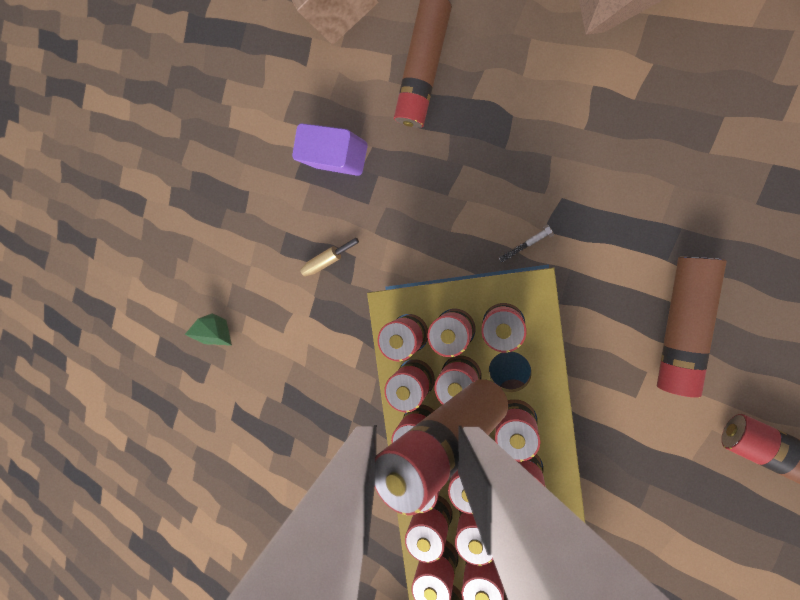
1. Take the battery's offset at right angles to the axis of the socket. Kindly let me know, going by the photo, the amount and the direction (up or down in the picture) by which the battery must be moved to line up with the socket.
Up, 4.5 mm
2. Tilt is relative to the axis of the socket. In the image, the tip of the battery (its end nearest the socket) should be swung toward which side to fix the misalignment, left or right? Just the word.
left
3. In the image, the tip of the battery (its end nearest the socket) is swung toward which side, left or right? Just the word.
right
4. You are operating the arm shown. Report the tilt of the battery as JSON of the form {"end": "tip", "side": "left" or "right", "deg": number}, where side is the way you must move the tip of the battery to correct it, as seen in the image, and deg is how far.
{"end": "tip", "side": "left", "deg": 19}
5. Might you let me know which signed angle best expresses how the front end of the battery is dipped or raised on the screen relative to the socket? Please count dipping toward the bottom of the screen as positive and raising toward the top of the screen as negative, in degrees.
-4°
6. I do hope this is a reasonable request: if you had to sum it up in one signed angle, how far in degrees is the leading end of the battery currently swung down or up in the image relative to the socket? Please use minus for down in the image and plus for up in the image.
+4°
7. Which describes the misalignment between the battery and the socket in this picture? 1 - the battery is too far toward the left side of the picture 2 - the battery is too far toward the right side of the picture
1
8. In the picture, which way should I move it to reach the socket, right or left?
right
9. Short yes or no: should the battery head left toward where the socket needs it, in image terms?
No
